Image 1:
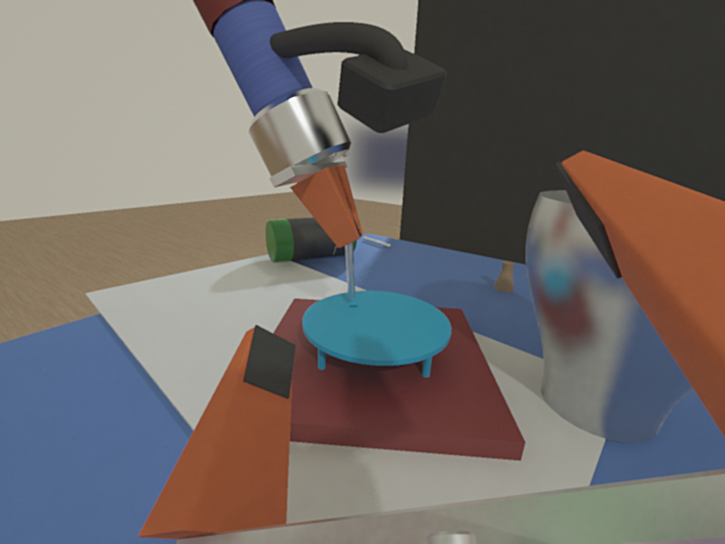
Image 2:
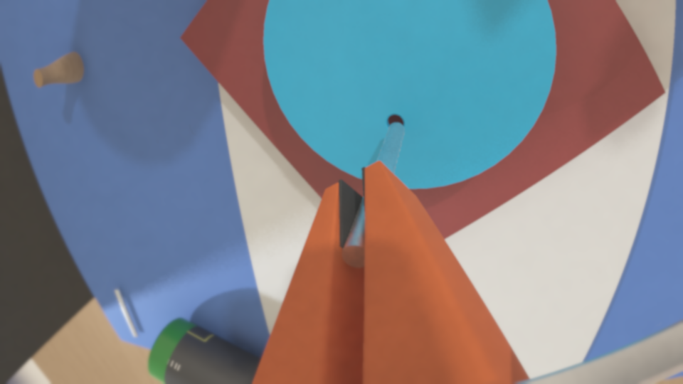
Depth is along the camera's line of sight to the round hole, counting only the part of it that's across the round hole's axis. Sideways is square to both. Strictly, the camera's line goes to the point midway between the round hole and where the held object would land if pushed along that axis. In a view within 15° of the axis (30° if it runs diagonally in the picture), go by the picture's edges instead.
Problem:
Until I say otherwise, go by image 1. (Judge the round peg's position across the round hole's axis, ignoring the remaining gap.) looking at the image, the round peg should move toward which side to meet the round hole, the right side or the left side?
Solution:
the right side

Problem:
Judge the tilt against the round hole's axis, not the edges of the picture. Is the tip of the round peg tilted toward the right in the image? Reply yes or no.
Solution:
yes

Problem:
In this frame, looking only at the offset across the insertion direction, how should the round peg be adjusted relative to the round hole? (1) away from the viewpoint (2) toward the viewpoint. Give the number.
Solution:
1

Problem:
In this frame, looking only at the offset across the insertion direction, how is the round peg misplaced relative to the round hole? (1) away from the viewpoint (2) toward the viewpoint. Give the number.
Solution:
2
